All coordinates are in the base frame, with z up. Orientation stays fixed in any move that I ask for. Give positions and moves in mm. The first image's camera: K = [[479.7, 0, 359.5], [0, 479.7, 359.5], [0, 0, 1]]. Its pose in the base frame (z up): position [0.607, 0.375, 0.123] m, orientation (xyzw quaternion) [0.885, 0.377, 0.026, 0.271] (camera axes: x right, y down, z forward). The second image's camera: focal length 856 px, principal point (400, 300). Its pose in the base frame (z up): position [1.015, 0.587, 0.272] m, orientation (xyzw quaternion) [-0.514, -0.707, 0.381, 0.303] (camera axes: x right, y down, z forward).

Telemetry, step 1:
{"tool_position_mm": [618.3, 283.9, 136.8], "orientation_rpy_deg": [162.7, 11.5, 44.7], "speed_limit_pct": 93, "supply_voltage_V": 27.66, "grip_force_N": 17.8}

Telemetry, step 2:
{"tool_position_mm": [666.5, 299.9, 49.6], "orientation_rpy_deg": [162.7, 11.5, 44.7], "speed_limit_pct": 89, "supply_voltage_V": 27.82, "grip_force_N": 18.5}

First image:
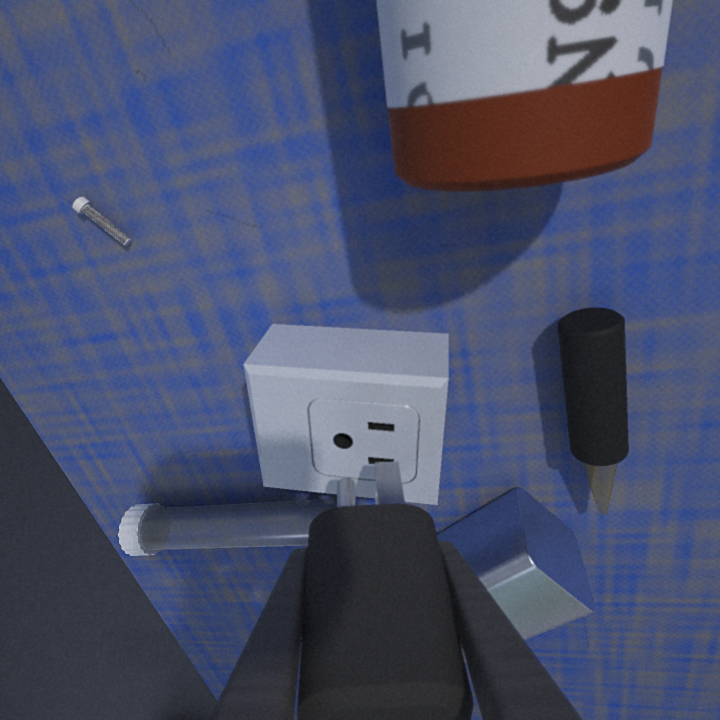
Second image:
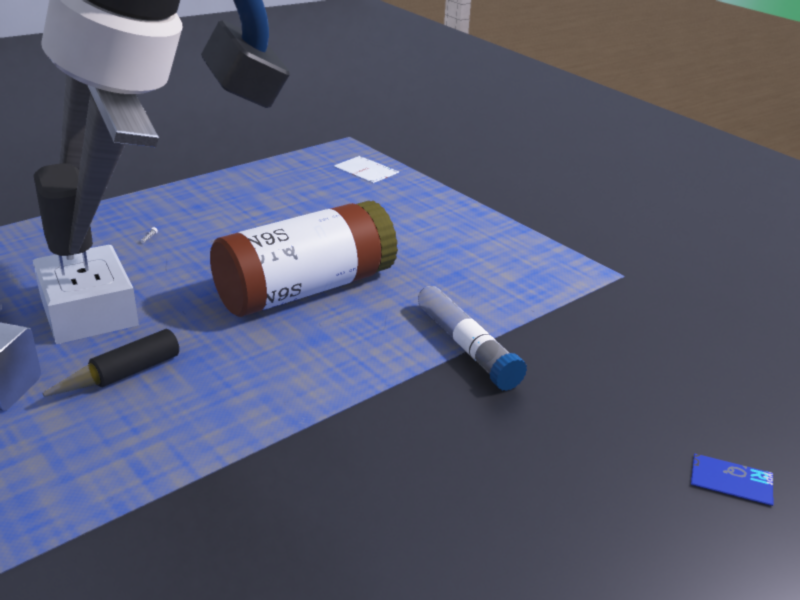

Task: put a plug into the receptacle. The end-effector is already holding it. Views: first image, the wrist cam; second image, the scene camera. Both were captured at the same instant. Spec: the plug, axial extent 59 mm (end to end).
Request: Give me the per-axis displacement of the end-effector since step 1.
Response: [48.2, 16.0, -87.2]

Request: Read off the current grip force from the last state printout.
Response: 18.5 N
